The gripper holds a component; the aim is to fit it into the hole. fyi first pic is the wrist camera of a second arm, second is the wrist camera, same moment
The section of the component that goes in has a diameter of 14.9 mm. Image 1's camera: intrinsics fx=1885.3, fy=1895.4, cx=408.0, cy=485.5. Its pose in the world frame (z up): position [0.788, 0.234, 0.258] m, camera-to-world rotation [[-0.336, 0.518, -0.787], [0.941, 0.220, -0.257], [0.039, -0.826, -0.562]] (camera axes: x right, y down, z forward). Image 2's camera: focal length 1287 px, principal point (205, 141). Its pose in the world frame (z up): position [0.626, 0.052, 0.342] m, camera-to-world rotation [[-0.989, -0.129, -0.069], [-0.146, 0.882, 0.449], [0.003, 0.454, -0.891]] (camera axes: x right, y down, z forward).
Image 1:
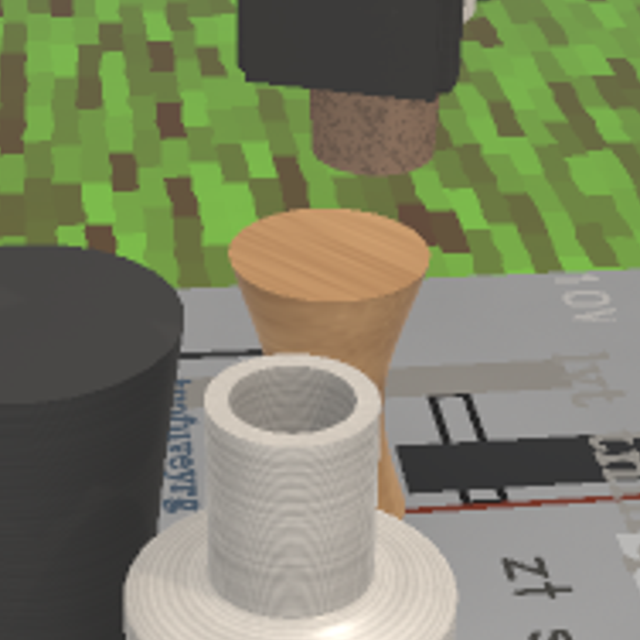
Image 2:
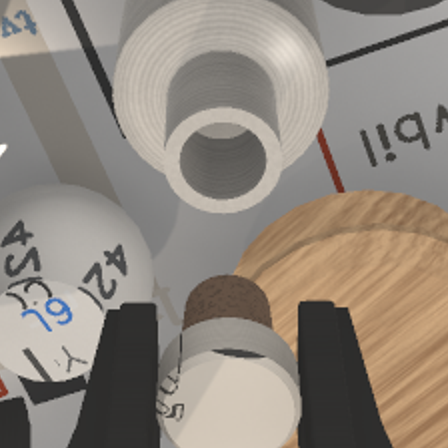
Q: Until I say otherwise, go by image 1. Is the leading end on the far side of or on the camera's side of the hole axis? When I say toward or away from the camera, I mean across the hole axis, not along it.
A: camera's side
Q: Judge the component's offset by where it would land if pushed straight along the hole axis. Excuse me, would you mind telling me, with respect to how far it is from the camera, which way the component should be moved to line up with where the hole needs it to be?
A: Farther from the camera
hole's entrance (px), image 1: (292, 398)
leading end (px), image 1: (373, 148)
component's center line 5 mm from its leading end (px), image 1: (374, 106)
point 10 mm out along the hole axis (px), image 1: (292, 326)
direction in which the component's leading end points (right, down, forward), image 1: [-0.04, 0.82, 0.57]
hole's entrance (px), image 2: (223, 161)
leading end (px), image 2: (227, 310)
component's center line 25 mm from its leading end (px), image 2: (228, 410)
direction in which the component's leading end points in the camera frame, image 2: [0.01, -0.45, 0.89]
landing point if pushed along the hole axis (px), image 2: (224, 205)
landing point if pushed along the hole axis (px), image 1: (365, 407)
